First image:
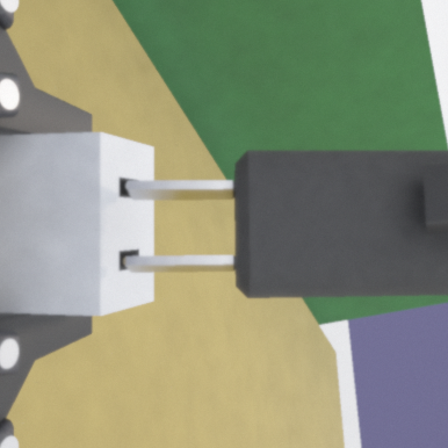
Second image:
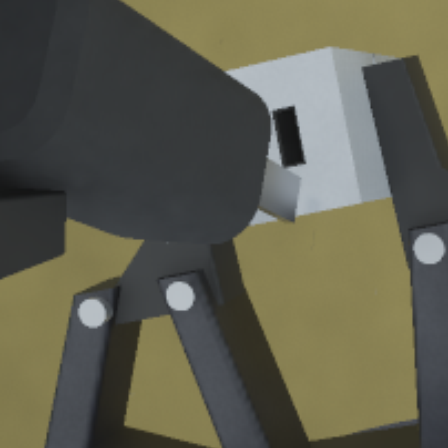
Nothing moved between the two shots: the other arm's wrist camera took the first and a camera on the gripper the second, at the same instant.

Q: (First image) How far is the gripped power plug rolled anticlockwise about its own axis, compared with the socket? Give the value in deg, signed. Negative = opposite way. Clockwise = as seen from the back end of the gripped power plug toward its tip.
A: -15
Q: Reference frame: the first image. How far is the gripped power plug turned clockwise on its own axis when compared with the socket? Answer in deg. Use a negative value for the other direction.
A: 15
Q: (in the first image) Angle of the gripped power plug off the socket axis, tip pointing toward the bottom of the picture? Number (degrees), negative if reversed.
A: 1
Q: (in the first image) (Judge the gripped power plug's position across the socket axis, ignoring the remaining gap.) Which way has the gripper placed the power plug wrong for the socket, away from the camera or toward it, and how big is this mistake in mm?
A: Toward the camera, 7.3 mm.
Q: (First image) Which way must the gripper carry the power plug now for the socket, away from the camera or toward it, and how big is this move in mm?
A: Away from the camera, 7.3 mm.
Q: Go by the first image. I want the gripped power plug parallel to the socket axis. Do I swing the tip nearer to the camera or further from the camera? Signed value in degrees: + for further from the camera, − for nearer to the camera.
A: 17
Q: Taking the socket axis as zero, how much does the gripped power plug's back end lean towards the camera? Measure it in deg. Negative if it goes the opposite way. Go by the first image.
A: -17
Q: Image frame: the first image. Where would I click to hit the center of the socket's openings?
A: [129, 224]
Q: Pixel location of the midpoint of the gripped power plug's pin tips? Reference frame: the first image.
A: [127, 227]
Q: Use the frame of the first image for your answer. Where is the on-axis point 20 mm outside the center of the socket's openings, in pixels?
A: [237, 224]
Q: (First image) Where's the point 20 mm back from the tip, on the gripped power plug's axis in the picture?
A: [247, 226]
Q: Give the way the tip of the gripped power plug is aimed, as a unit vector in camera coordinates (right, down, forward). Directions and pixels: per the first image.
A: [-1.00, 0.01, -0.07]
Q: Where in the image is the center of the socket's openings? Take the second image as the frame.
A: [247, 146]
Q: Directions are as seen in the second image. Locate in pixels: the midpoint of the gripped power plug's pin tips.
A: [251, 198]
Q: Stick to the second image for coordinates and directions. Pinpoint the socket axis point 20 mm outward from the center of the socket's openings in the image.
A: [183, 149]
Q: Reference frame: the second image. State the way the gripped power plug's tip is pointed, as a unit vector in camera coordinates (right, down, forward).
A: [0.29, 0.29, 0.91]
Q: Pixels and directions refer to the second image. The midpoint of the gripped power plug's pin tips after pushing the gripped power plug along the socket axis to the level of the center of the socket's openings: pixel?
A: [260, 196]
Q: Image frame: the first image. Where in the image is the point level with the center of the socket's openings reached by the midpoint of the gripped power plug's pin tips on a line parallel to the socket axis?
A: [110, 227]
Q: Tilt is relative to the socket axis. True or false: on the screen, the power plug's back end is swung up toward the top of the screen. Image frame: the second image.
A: True
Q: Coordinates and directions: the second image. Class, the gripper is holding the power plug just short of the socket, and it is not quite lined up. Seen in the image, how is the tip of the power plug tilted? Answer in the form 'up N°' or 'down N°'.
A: down 17°
